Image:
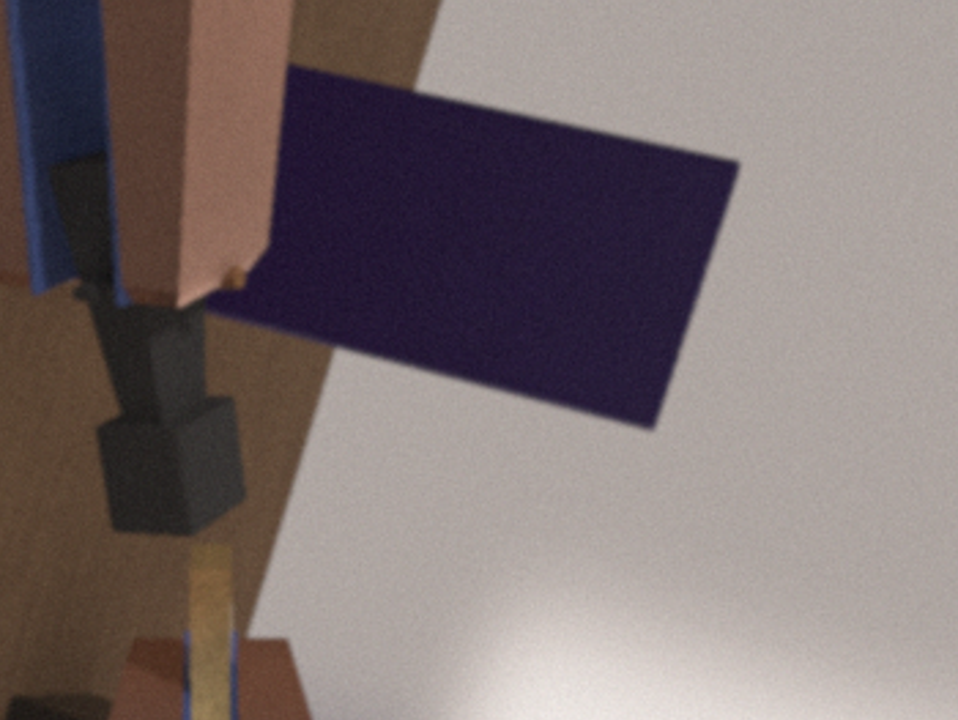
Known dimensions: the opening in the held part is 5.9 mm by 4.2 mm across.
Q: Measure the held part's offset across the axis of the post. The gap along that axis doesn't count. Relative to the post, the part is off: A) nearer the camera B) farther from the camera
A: A
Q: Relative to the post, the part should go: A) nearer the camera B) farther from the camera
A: B
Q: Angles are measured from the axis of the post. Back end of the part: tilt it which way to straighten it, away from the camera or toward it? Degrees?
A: Toward the camera, 5°
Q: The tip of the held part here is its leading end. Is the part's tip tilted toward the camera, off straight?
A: Yes.
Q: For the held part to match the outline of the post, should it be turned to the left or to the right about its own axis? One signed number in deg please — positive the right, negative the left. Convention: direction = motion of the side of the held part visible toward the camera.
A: 27
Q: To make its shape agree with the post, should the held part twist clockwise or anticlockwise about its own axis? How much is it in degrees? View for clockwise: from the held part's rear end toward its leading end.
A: anticlockwise, 27 degrees
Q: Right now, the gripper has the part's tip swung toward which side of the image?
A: Right
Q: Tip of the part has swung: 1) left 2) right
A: 2
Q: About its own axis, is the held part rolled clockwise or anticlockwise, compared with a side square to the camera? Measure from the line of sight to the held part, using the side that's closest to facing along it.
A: clockwise
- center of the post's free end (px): (211,556)
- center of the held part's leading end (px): (180,516)
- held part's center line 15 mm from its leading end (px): (156,353)
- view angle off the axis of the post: 65 degrees
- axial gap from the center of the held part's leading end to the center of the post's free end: 4.7 mm
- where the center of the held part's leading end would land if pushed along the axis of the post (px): (181,563)
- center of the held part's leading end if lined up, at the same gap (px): (211,510)
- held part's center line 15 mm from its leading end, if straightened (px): (179,356)
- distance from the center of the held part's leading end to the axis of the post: 3.2 mm
